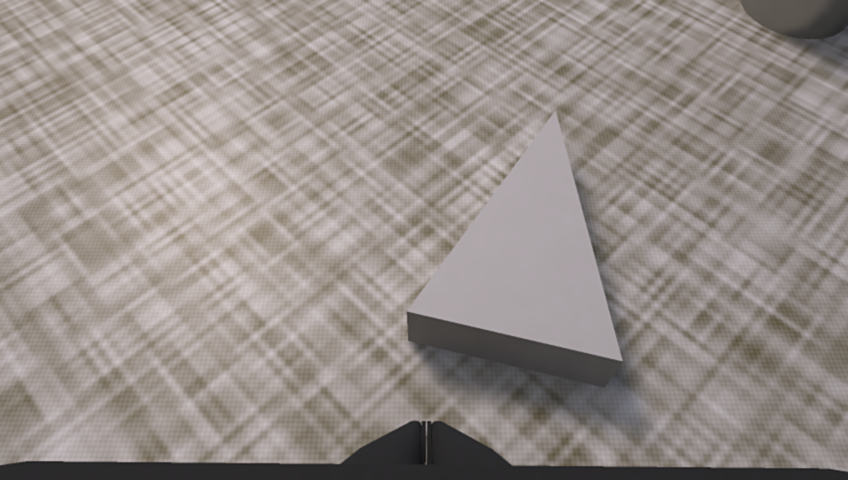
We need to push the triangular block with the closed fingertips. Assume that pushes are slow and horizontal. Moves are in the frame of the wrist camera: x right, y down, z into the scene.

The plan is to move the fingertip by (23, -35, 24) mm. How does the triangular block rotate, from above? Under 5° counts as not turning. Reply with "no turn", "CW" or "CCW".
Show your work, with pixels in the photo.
The push goes from (426, 452) to (504, 300).
In the photo, it goes mostly up.
The center of mass is at (524, 264). Projected to the push's height, it's at (526, 255).
The push's line passes through the center of mass.
Pushing up, through the center of mass, slides it with almost no turn.
Answer: no turn
